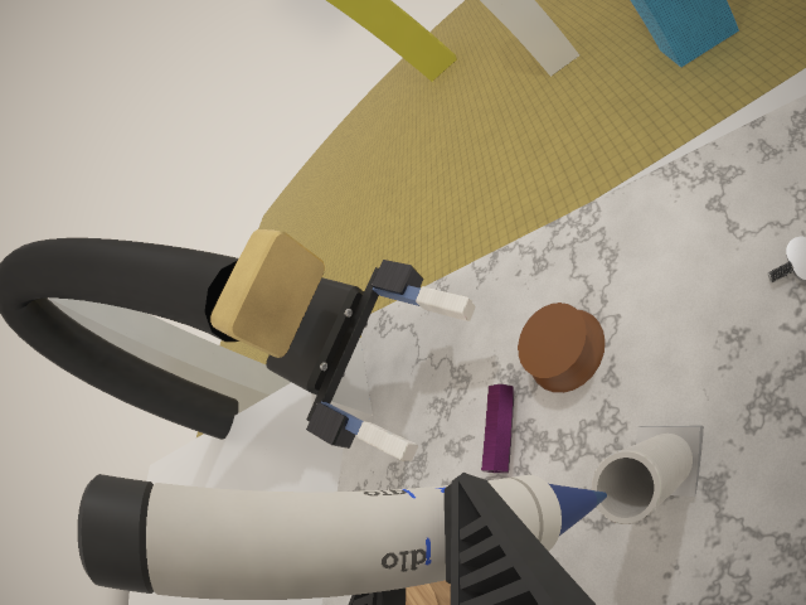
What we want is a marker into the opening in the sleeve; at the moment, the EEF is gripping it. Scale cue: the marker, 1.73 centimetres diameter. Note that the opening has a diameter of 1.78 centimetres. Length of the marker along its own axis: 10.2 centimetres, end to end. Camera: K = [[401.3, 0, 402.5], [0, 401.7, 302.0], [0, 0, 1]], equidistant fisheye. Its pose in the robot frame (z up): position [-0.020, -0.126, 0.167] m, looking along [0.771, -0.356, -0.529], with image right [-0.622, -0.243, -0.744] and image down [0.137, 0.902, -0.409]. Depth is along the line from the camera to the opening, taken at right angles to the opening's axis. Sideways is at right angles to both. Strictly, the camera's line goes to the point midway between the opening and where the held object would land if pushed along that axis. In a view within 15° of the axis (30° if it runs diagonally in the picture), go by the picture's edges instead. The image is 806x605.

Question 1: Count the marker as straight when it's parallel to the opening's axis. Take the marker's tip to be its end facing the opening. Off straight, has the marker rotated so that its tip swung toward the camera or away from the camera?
Toward the camera

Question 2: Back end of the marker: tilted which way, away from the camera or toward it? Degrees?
Away from the camera, 12.0°

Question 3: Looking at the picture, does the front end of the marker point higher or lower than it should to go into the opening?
lower

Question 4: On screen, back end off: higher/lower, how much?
Higher, 7.9°

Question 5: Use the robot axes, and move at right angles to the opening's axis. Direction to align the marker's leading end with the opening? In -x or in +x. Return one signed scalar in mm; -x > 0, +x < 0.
-1.3

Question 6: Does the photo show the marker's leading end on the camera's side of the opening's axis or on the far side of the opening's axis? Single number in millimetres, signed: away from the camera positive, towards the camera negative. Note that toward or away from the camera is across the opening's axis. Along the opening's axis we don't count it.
-2.4

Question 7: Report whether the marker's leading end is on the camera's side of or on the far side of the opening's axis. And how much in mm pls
camera's side, 2.4 mm

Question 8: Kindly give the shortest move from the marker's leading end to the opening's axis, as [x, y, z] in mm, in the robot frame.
[1.3, 2.2, -0.6]

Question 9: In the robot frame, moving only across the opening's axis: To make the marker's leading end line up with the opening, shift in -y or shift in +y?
+y

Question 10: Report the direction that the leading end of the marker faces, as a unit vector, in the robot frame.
[-0.25, -0.25, -0.94]

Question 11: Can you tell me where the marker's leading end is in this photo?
(604, 495)

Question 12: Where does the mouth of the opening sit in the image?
(624, 488)

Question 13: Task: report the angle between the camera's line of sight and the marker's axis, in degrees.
38.8°

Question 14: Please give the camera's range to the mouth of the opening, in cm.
12.2 cm

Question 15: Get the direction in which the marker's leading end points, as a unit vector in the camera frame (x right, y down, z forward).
[0.91, 0.13, 0.39]

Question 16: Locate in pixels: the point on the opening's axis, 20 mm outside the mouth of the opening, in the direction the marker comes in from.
(596, 505)

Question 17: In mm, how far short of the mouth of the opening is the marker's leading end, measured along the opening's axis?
18.7 mm

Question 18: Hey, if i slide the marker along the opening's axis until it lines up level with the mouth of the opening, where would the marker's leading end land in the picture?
(629, 480)

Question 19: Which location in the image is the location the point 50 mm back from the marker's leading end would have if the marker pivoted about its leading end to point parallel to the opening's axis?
(464, 559)

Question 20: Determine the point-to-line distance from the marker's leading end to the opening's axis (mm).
2.6 mm
